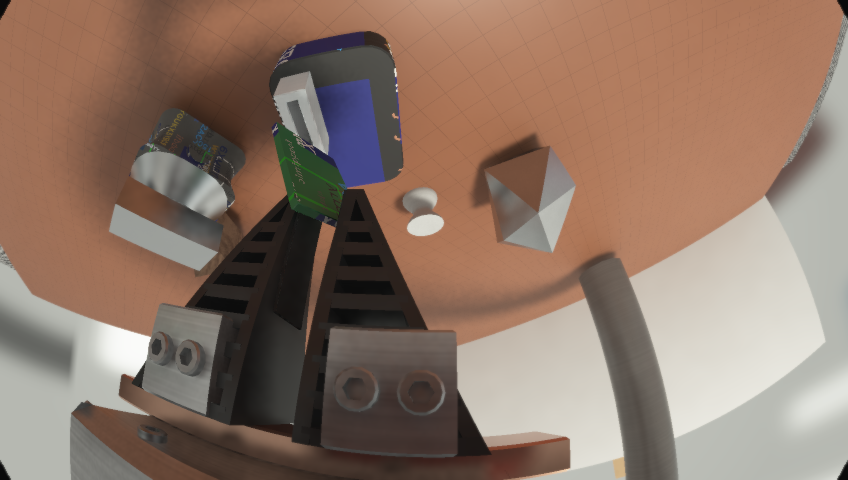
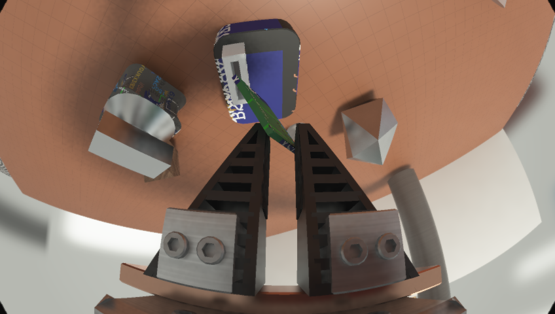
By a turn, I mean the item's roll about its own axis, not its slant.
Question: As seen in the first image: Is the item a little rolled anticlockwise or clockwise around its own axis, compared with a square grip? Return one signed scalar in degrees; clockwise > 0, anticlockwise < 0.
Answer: -29

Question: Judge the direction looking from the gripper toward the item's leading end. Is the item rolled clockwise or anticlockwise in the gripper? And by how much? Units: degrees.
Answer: anticlockwise, 29°
